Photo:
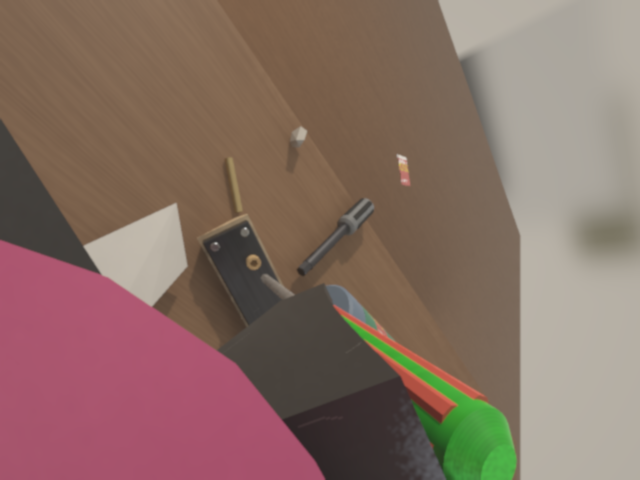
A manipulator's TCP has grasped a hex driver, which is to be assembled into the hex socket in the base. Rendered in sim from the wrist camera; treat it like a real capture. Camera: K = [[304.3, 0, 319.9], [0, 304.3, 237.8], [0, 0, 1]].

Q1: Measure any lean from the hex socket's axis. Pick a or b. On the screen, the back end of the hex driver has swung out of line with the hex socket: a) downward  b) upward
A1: b

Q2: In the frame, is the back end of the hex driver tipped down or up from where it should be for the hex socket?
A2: up

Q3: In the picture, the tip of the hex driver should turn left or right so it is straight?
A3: right

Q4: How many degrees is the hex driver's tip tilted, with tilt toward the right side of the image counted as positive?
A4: -3°

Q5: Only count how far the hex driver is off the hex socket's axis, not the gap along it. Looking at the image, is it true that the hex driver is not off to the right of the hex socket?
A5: No

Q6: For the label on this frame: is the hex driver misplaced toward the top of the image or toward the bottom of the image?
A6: Bottom

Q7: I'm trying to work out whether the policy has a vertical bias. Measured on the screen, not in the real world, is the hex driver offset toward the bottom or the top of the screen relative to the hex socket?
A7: Bottom
